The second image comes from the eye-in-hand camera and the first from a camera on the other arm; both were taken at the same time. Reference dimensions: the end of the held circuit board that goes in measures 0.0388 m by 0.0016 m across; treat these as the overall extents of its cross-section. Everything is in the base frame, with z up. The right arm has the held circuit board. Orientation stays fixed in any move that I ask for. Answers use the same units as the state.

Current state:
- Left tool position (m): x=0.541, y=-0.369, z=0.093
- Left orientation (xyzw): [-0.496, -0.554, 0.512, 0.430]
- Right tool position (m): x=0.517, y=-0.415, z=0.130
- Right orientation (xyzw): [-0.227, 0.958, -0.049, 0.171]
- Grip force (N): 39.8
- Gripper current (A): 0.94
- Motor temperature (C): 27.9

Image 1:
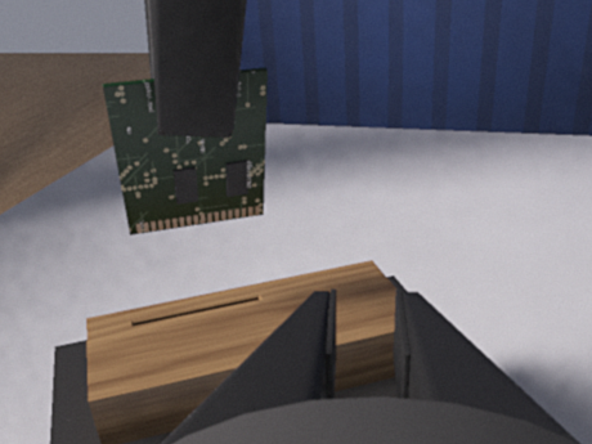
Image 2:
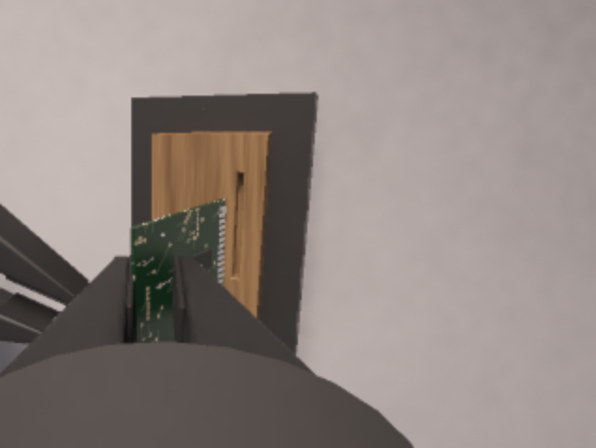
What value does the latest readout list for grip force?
39.8 N
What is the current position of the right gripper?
x=0.517, y=-0.415, z=0.130
